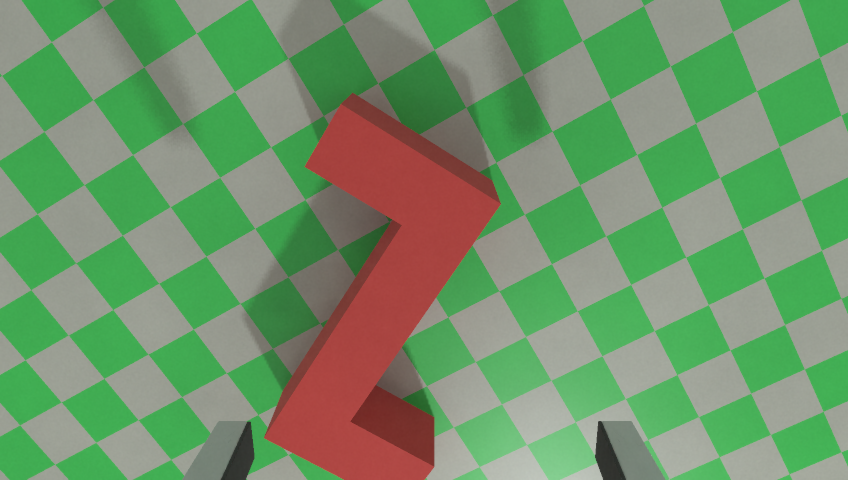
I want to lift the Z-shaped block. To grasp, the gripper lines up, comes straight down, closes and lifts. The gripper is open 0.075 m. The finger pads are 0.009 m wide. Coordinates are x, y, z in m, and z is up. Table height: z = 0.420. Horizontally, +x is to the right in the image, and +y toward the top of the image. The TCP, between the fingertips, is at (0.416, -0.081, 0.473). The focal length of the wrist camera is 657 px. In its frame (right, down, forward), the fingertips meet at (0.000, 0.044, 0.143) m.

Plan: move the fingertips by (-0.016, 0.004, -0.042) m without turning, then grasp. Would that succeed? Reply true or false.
true
